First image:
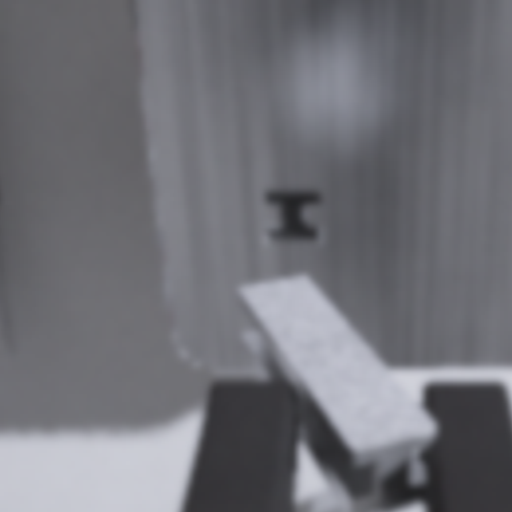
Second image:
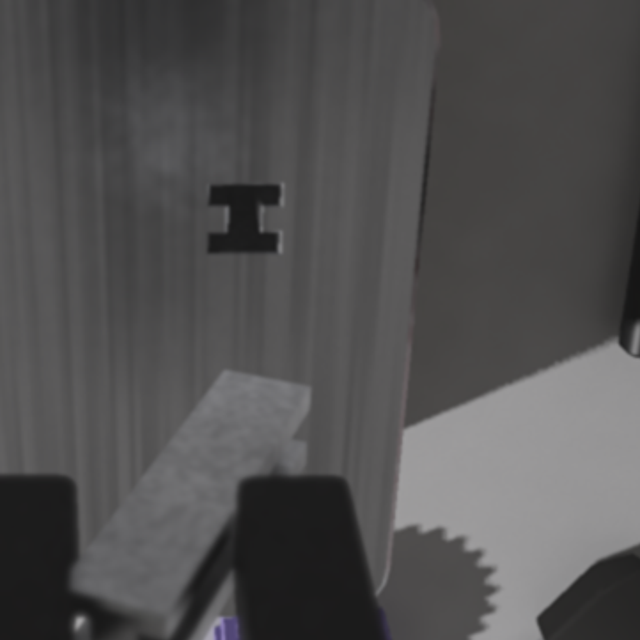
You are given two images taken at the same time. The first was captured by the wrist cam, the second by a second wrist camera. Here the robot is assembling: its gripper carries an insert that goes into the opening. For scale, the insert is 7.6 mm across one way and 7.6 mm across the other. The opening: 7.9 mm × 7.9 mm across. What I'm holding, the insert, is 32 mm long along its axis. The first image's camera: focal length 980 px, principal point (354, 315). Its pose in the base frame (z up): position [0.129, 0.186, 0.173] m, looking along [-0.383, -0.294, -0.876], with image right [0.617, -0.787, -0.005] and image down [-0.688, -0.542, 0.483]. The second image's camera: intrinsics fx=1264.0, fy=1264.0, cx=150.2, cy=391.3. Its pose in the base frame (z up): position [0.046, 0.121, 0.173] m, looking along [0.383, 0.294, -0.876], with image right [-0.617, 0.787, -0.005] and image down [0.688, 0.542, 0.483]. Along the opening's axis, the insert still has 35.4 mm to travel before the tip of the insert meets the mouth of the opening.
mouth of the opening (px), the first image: (293, 217)
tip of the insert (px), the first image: (272, 311)
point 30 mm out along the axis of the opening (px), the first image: (277, 320)
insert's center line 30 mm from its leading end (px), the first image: (384, 462)
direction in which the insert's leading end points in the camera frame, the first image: [-0.38, -0.42, 0.82]
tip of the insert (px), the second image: (267, 414)
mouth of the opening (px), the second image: (244, 219)
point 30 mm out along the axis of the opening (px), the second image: (264, 343)
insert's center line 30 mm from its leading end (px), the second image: (123, 630)
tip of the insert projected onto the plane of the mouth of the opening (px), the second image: (242, 254)
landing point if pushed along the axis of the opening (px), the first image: (292, 191)
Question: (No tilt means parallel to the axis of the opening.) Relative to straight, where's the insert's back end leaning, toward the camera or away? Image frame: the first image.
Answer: It's leaning toward the camera.
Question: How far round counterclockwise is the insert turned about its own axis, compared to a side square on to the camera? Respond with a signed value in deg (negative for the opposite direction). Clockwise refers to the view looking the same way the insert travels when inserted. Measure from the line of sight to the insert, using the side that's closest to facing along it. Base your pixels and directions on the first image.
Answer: -30
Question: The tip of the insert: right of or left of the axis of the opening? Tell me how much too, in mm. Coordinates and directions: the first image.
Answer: left, 1 mm
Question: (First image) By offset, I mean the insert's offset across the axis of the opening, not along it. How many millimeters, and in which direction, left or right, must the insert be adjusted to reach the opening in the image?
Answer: 1 mm, right
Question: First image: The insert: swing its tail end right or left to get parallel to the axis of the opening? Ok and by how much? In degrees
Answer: left, 22 deg
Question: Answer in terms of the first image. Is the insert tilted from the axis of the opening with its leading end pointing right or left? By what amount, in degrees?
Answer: left, 22 deg
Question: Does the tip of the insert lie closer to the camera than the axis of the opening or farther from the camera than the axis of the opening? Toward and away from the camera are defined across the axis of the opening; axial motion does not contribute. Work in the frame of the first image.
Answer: closer
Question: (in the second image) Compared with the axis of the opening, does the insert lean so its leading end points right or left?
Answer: right
